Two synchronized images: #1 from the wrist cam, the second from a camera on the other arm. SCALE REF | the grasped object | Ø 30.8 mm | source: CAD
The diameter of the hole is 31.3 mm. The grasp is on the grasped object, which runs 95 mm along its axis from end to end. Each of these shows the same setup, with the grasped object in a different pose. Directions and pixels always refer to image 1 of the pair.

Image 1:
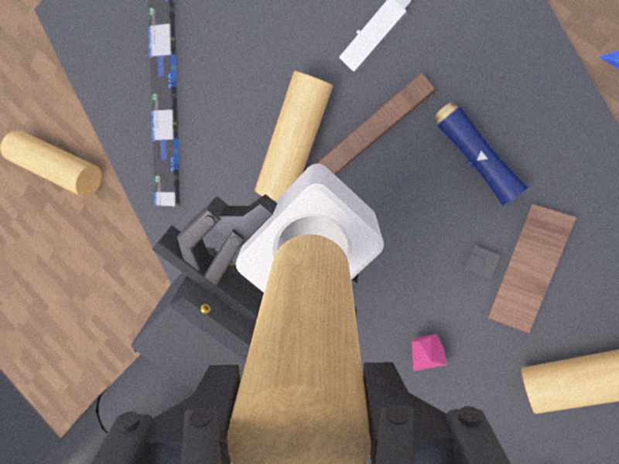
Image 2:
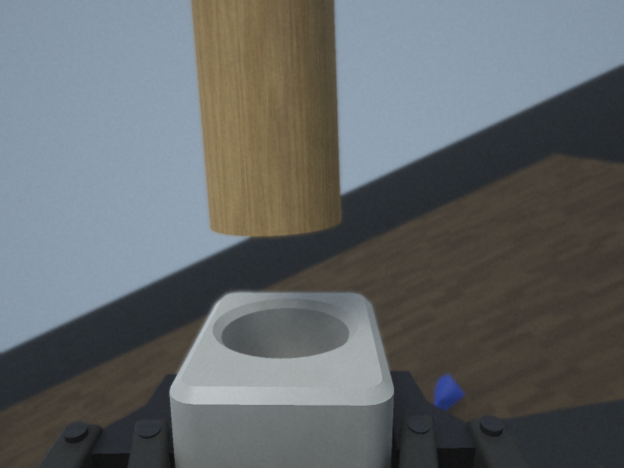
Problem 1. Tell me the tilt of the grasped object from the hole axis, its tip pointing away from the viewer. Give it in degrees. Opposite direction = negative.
3.0
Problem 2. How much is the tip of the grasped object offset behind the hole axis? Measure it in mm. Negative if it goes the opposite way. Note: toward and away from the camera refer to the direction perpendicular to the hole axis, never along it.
-2.5
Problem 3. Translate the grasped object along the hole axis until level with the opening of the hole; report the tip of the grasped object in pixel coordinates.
(311, 245)

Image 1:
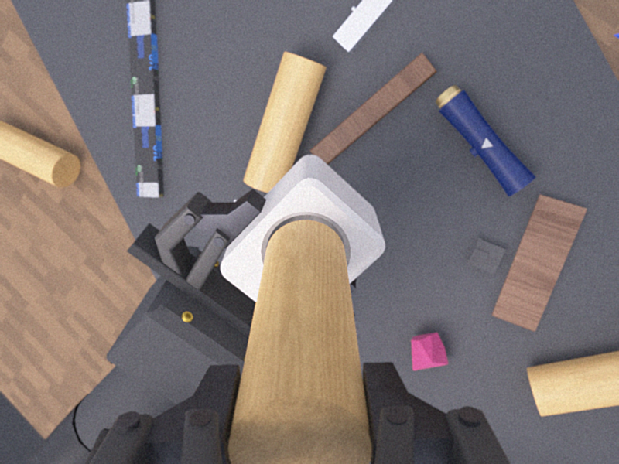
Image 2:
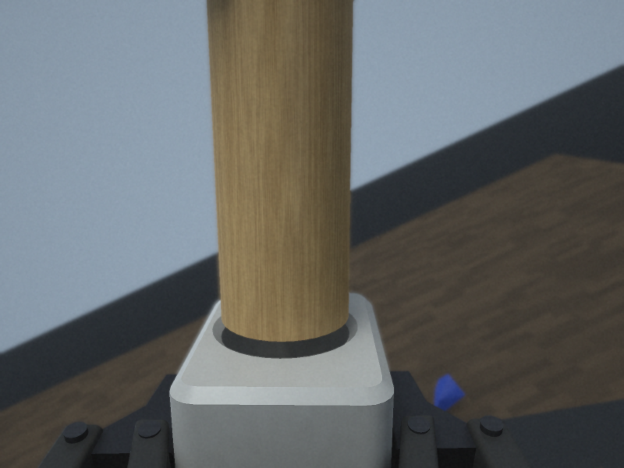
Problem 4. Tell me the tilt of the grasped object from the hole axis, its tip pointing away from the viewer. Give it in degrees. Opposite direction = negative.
0.0
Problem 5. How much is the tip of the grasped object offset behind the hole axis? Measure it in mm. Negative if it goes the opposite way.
0.0
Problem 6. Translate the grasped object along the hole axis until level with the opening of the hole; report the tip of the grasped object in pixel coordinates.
(305, 253)

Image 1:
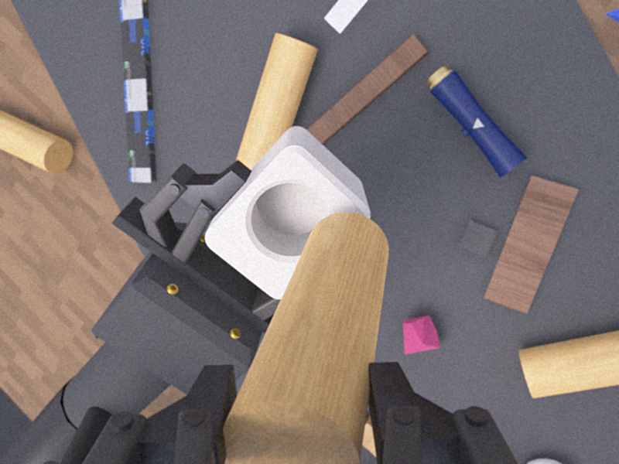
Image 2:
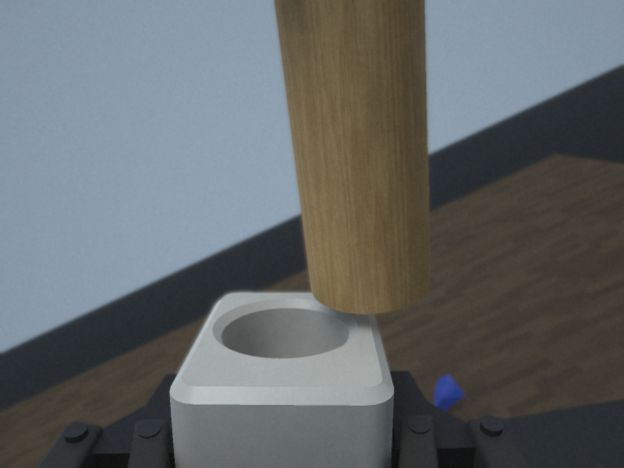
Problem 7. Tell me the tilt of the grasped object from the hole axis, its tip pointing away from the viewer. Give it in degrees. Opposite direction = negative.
-2.9
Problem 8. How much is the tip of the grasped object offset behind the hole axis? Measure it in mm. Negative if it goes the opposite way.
8.2
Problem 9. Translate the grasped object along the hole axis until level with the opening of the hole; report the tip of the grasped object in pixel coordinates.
(346, 240)
